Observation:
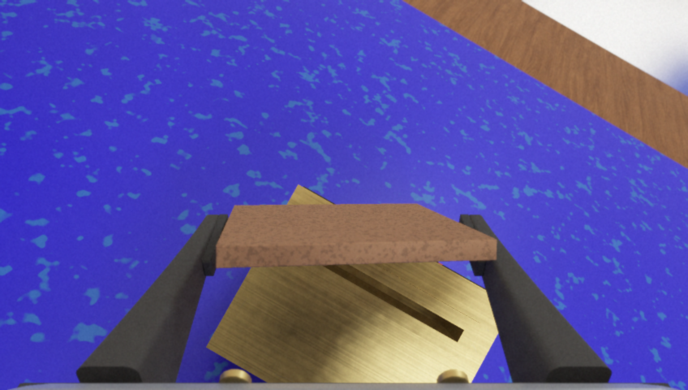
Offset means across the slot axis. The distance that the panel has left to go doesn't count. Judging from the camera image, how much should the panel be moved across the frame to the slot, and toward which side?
20.3 mm toward the right
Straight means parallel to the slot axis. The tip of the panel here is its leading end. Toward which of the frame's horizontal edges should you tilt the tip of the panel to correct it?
Toward the bottom edge
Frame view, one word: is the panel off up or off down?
up
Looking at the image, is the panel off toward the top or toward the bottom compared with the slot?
It's off toward the top of the image.
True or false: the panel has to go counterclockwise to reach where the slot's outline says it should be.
False.
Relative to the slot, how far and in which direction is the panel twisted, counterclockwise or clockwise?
It's twisted 29.4° counterclockwise.
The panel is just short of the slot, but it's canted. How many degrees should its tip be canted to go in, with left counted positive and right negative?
-9.2°
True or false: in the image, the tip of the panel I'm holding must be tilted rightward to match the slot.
True
